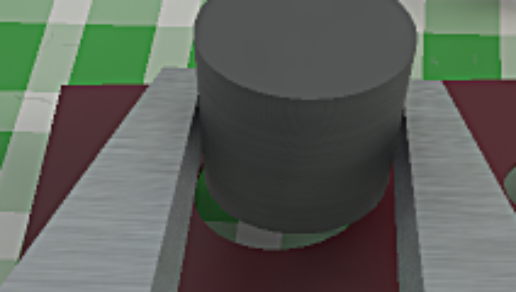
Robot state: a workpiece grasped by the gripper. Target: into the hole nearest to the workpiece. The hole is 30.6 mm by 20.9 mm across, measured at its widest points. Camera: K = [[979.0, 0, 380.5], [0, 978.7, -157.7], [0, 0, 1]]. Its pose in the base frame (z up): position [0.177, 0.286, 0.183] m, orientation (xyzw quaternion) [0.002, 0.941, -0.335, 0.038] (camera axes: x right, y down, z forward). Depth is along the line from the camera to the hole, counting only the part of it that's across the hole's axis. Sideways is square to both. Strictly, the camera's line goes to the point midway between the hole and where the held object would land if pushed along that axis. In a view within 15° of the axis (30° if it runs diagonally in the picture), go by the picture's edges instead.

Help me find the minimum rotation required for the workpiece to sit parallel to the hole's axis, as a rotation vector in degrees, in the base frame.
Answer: [-6, 9, 0]
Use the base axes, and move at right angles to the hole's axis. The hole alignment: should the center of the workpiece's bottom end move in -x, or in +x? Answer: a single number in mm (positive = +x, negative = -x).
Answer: 3.4
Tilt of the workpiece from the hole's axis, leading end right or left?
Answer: Left
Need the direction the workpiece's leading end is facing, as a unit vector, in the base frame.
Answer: [0.16, 0.10, -0.98]
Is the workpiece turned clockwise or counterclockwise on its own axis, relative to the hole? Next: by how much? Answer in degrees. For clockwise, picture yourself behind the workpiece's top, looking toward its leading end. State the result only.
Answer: Counterclockwise, 1°
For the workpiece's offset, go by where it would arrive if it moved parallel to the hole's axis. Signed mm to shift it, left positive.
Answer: 3.2 mm
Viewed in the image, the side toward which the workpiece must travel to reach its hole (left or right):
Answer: Left
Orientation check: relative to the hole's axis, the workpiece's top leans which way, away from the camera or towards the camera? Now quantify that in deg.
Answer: Away, 1°
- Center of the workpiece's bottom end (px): (297, 172)
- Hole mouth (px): (281, 185)
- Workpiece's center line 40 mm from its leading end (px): (306, 36)
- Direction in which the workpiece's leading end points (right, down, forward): [-0.09, 0.70, 0.71]
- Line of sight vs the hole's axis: 22°
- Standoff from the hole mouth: 5.2 mm
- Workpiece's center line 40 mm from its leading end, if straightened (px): (255, 61)
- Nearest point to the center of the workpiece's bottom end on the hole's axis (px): (276, 174)
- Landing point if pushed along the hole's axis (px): (301, 183)
